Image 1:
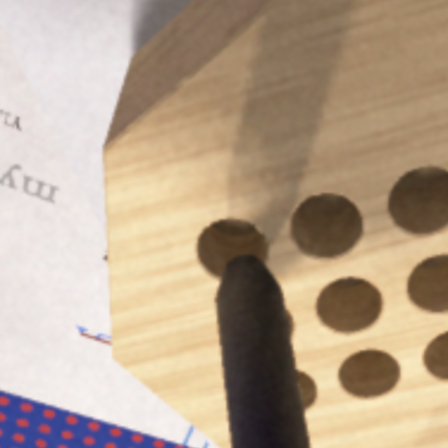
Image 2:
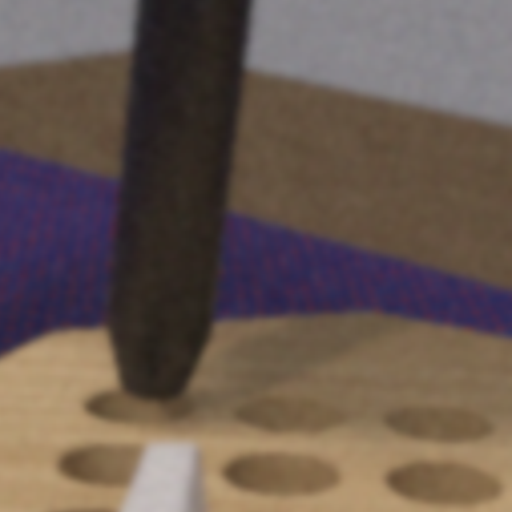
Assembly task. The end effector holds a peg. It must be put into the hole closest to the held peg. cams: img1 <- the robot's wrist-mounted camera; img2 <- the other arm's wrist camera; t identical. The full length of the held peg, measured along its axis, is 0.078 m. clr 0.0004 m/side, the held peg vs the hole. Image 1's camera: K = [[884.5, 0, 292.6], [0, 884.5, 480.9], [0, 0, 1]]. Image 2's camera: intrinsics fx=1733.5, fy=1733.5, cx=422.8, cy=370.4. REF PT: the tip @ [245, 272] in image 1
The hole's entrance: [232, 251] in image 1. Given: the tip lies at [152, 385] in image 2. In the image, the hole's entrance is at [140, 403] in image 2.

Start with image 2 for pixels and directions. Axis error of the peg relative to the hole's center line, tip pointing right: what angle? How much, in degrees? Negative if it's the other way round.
-4.4

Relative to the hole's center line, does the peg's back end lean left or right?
right

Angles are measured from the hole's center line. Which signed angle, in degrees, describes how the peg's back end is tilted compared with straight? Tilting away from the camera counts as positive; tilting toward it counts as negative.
-8.1°

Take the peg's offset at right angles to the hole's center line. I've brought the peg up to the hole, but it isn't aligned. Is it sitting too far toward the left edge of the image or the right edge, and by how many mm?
The right edge, 1.4 mm

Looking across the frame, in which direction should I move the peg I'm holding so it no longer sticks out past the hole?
To the left.

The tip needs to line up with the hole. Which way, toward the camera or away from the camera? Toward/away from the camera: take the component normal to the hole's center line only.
away
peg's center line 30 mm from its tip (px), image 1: [262, 391]
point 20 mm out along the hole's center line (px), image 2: [143, 242]
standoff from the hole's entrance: 0.0035 m
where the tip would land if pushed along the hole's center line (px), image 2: [152, 412]
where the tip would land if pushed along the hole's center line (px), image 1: [246, 261]

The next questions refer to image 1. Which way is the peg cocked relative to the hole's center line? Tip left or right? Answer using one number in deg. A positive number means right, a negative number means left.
-7.8

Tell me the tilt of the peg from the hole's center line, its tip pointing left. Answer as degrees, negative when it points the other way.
7.8
